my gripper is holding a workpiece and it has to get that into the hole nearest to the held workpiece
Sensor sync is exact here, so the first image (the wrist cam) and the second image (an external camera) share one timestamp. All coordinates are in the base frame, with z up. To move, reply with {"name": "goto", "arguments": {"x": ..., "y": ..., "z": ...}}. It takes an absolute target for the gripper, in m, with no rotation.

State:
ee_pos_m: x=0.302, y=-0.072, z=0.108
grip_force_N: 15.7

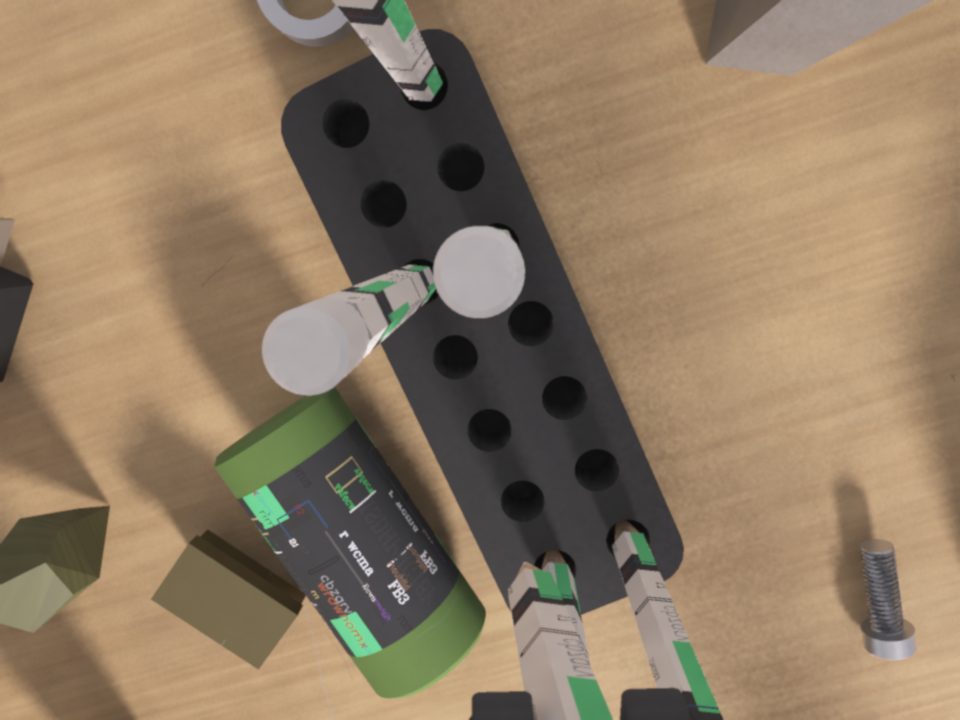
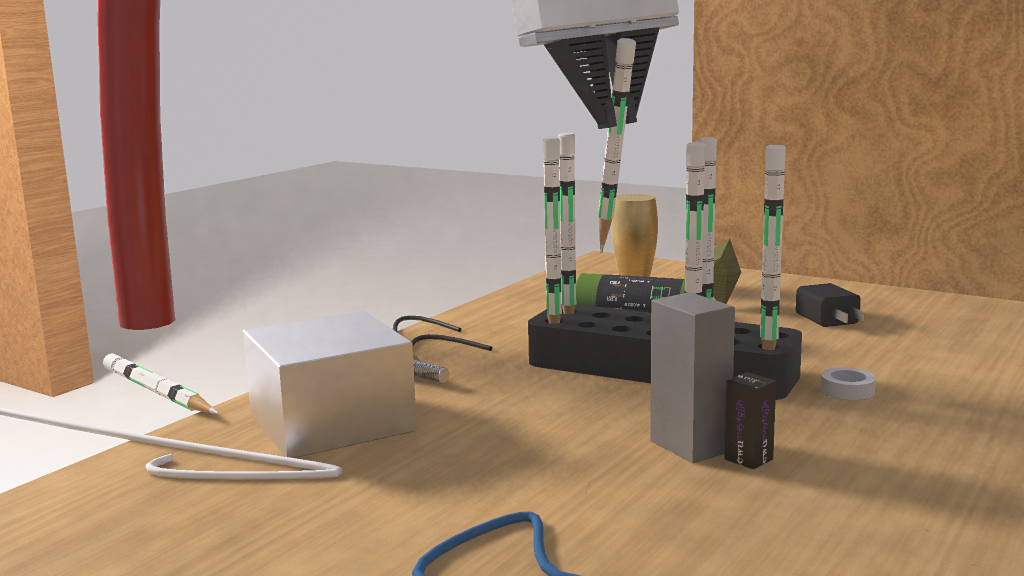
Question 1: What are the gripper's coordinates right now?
x=0.302, y=-0.072, z=0.108
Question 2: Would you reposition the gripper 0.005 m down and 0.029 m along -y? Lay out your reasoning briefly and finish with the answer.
Now at x=0.302, y=-0.072, z=0.108
Move by x=0.000, y=-0.029, z=-0.005
x: 0.302 + 0.000 = 0.302
y: -0.072 - 0.029 = -0.101
z: 0.108 - 0.005 = 0.103
So: {"name": "goto", "arguments": {"x": 0.302, "y": -0.101, "z": 0.103}}
